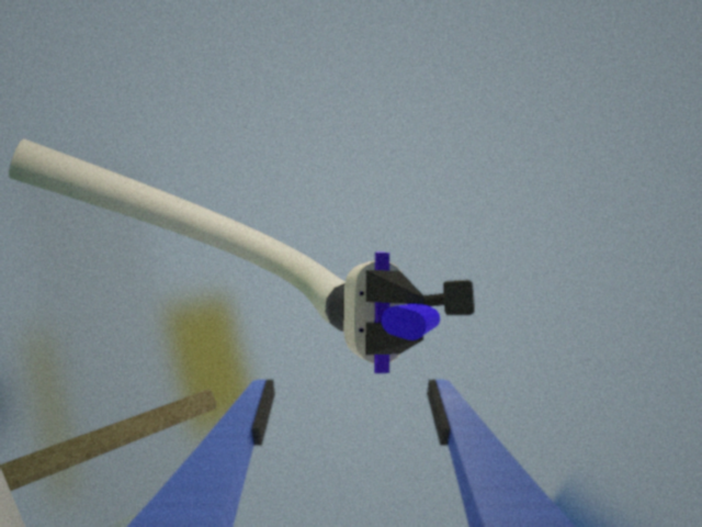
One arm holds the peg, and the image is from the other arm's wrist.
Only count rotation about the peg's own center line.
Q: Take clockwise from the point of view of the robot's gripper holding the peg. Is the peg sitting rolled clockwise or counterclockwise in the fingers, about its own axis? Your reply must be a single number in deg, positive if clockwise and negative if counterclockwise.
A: -14
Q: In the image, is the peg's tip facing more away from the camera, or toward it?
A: Toward
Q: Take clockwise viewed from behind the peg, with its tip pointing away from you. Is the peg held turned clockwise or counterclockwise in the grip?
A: Counterclockwise
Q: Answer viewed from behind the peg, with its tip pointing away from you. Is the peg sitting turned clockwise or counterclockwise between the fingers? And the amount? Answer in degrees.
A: 14° counterclockwise
